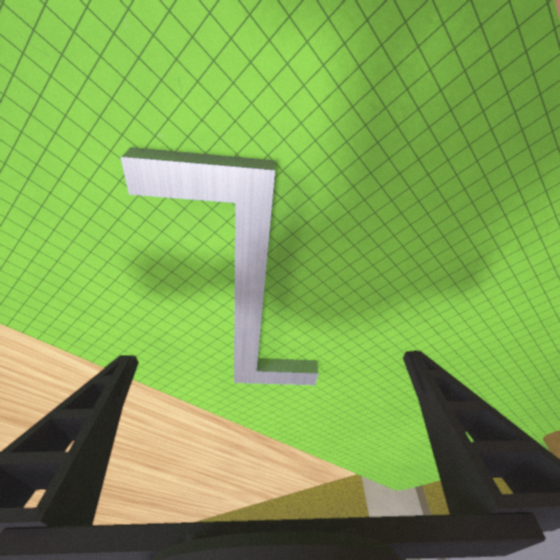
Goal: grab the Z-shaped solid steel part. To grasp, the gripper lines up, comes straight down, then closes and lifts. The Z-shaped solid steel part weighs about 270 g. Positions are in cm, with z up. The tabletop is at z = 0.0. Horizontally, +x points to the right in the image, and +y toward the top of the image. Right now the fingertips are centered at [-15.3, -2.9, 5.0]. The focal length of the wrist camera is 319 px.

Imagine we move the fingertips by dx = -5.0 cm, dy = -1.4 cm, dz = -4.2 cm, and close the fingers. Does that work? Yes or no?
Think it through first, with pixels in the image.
Open fingertips: [74, 307] and [279, 305]
Their height above the table: 0.7 cm
Way in: clear.
The fingers overlap it by 0.3 cm from their tips.
Width at the pads: 1.4 cm
Once gripped, the pads press on it about 5° from head-on.
Weight: about 270 g
Center of mass: [248, 300], 0.3 cm horizontally from the middle of where it's gripped
The pads can hold that.
Answer: Yes

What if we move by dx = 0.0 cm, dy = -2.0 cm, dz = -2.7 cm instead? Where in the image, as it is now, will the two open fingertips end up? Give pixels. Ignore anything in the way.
[165, 336] and [377, 333]

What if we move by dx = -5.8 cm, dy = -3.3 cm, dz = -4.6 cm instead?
[77, 328] and [265, 325]

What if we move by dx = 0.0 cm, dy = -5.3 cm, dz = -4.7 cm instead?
[185, 345] and [358, 342]

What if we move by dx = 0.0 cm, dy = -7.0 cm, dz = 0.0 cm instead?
[175, 433] and [371, 429]

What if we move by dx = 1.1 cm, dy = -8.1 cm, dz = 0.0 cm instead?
[198, 441] and [385, 437]

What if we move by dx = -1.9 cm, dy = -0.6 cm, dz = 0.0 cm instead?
[95, 367] and [355, 363]

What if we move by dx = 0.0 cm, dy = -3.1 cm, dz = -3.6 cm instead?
[174, 336] and [369, 333]

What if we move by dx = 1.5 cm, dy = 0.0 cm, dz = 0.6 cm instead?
[172, 370] and [446, 366]
